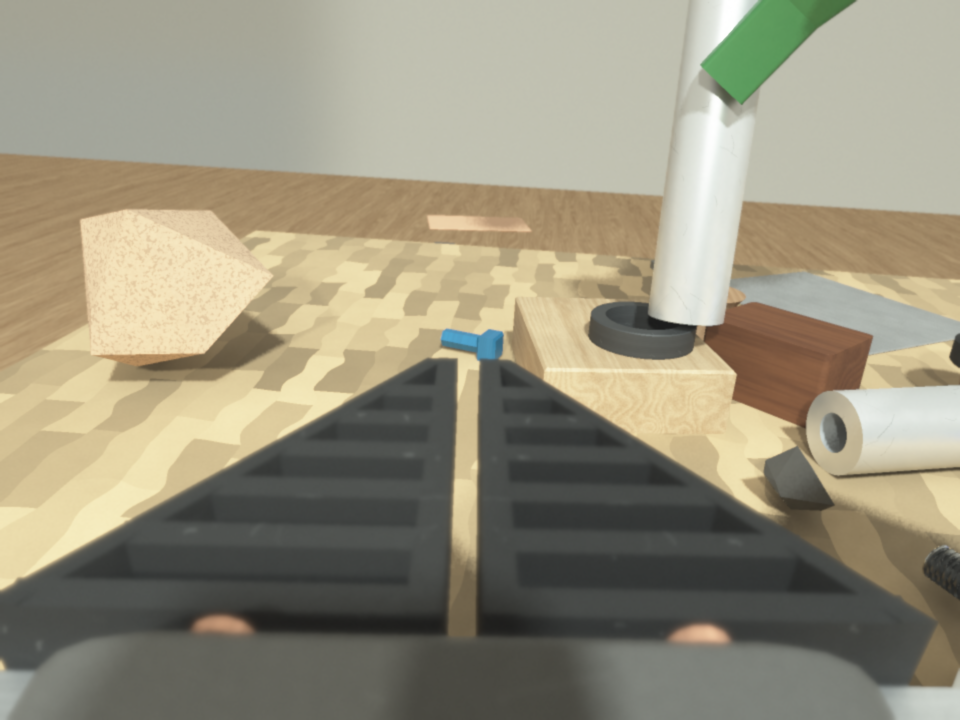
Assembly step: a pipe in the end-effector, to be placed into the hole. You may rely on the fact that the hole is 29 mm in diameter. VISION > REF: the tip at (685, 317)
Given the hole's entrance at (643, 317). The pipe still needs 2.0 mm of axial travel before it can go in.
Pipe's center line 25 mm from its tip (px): (694, 251)
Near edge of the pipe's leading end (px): (685, 323)
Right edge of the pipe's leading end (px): (723, 321)
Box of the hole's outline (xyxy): [605, 305, 682, 330]
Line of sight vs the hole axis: 72 degrees
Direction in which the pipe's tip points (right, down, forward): [-0.07, 0.97, 0.25]
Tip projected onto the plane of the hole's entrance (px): (684, 322)
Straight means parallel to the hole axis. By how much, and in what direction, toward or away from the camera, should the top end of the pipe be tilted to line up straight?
7° toward the camera
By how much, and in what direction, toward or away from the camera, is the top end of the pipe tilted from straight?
7° away from the camera
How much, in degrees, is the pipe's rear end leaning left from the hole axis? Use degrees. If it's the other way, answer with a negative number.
1
